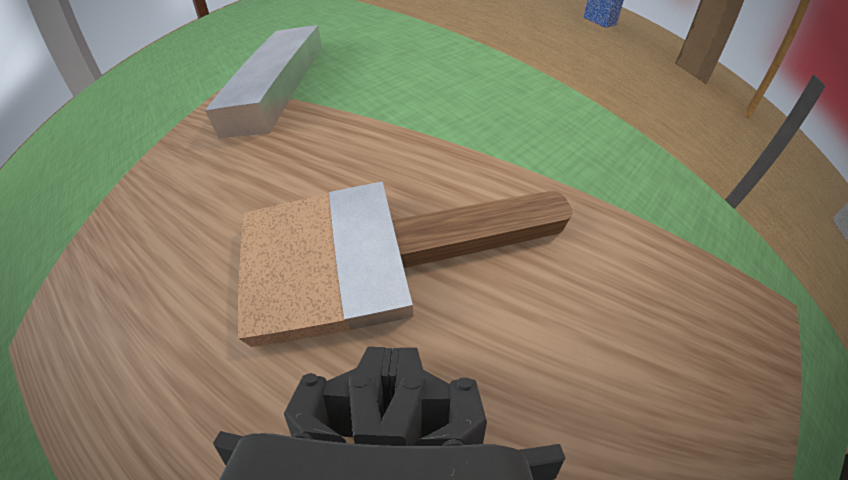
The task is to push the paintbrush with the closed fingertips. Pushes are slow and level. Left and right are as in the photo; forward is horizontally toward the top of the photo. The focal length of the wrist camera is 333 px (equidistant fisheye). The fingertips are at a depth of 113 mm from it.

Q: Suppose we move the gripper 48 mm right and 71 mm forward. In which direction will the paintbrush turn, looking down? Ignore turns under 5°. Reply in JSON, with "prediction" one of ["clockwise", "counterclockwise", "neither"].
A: {"prediction": "counterclockwise"}

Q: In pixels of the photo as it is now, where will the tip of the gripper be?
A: (503, 212)
